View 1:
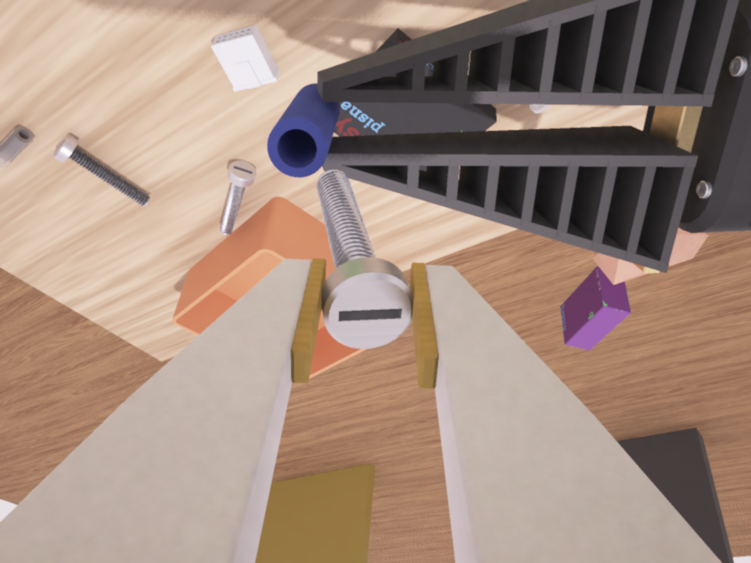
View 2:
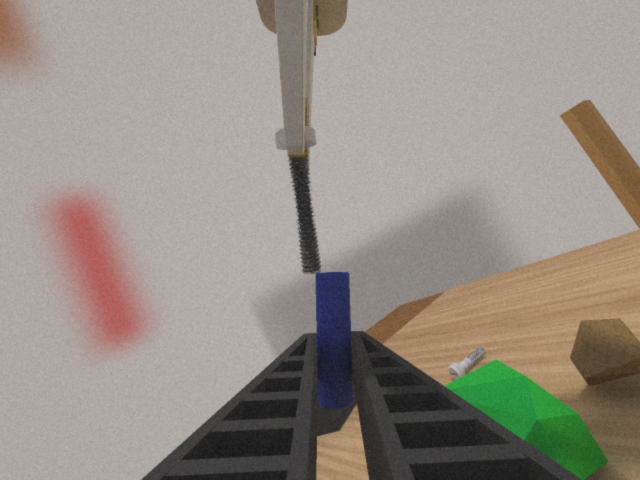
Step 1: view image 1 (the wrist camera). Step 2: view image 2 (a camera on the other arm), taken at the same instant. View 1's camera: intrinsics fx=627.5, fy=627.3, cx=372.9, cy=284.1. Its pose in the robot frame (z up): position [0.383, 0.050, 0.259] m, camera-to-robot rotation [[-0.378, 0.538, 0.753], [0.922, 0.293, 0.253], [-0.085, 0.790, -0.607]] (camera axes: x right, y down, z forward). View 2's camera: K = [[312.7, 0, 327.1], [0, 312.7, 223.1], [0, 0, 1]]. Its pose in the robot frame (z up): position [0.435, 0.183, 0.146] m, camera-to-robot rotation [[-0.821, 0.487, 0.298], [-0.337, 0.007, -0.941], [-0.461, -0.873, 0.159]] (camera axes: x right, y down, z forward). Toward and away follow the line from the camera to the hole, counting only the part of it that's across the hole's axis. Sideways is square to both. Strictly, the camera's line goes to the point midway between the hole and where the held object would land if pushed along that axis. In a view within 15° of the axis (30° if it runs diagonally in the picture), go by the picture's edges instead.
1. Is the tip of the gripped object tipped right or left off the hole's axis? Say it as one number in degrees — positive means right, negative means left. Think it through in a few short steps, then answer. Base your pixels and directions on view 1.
Tip at (333, 184)
50 mm back along its center line: (366, 301)
If it were straight, that would be at (312, 277)
The difference has a component of 60.7 px right
At about 6.03 px/mm, that's 60.7 / 6.03 = 10.1 mm
Its rear end leans asin(10.1 / 50) = 12° that way, so its tip points left
=> -12
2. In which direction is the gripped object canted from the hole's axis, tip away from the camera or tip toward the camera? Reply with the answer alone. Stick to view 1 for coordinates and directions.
Toward
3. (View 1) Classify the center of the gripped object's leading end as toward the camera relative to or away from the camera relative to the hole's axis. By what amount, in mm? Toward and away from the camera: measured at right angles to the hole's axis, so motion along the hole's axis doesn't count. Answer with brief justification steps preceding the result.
View 1: tip at (333, 184), hole at (297, 148)
View 2: tip at (312, 271), hole at (332, 272)
Let g be the gap along the axis, d the offset away from view 1's camera, and s the offset to the right in view 1
s ≈ 10.4 mm
In view 1 it looks 3.5 mm out along the axis: 0.28 g + 0.95 d - 0.12 s = 3.5
In view 2 it looks 0.5 mm out along the axis: 1.0 g + 0.01 d - 0.04 s = 0.5
Solving: g = 0.9 mm, d = 4.7 mm
=> 4.7 mm away
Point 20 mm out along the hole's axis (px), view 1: (285, 173)
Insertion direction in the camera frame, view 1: [0.01, -0.45, 0.90]
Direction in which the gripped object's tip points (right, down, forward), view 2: [0.12, 0.99, 0.07]
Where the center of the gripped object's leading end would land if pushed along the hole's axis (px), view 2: (312, 274)
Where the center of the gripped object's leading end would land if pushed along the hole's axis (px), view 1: (333, 183)
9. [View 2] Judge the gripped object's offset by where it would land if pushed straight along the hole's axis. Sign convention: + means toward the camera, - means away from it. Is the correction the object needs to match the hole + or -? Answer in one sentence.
The correction is -.
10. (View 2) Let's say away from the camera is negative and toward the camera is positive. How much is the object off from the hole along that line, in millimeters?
+8.3 mm
